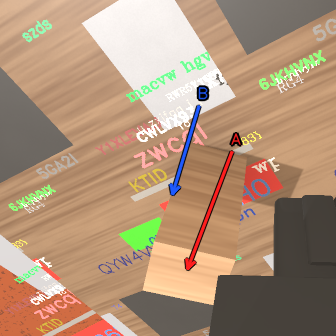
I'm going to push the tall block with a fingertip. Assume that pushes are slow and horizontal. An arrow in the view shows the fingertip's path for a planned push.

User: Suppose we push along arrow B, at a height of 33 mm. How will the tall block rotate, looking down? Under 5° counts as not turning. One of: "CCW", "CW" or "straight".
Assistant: CCW

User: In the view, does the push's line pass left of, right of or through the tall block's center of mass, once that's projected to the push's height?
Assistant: Left of it

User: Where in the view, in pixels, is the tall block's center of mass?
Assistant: (202, 214)

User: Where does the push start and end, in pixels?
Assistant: From (198, 106) to (172, 193)
